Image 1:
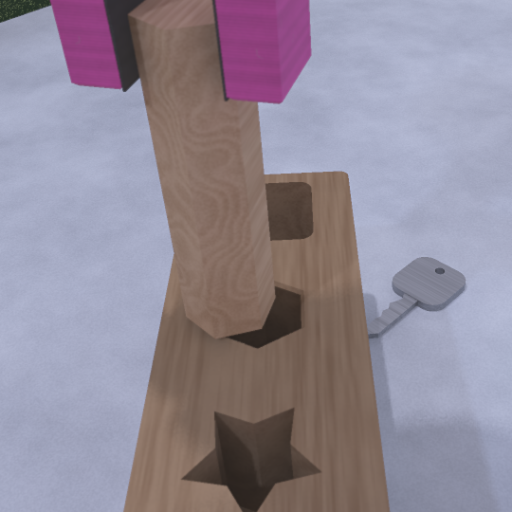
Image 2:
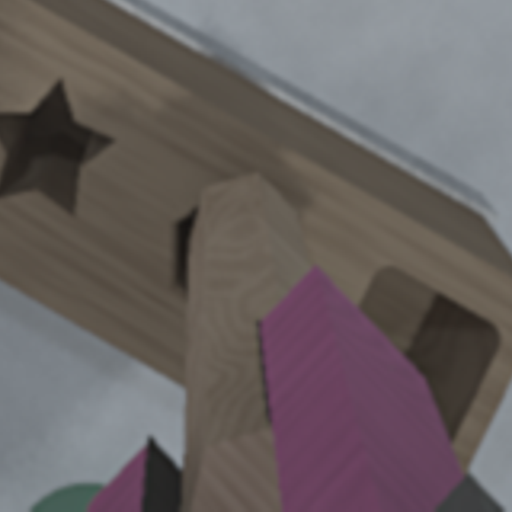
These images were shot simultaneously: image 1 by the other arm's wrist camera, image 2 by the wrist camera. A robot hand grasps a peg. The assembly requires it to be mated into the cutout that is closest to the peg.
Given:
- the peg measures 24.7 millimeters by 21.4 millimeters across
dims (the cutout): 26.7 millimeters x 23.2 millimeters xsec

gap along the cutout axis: 2 mm
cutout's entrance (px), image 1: [258, 310]

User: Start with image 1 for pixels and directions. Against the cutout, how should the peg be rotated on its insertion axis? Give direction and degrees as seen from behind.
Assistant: Anticlockwise 16°

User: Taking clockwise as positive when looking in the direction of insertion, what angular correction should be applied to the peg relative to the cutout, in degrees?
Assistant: -16°
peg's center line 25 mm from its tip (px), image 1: [221, 234]
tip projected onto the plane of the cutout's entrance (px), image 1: [232, 311]

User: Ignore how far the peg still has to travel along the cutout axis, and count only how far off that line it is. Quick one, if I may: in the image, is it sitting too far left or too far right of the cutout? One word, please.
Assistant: left

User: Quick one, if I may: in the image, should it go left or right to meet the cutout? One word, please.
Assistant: right

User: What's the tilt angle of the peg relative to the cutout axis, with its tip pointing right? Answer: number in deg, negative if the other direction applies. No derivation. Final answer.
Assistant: 0
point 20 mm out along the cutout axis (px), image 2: [230, 302]
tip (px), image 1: [231, 306]
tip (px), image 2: [243, 228]
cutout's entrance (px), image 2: [227, 254]
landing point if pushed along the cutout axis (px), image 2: [243, 224]
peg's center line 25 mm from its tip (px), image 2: [249, 285]

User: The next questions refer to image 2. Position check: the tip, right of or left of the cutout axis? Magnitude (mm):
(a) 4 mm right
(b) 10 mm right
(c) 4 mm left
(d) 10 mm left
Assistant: a
